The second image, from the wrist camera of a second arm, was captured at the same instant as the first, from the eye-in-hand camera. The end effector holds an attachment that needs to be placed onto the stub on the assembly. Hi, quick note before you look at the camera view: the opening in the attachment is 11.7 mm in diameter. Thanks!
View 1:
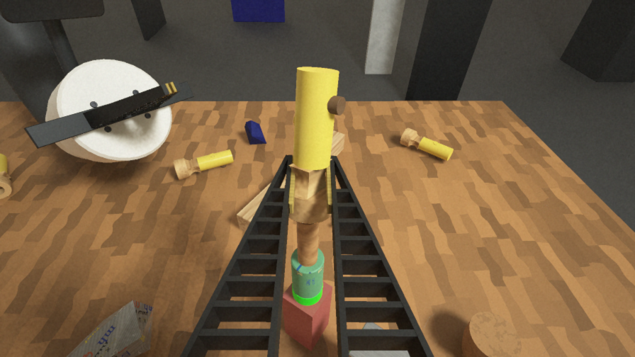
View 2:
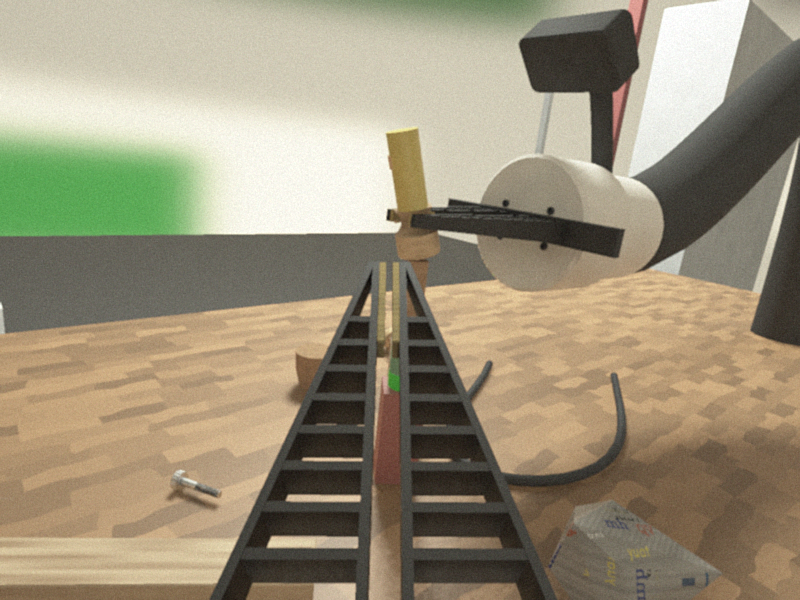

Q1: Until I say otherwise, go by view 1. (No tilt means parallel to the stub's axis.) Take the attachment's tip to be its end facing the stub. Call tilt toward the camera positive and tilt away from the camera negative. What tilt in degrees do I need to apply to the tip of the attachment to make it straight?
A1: -16.3°

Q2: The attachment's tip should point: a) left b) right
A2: b
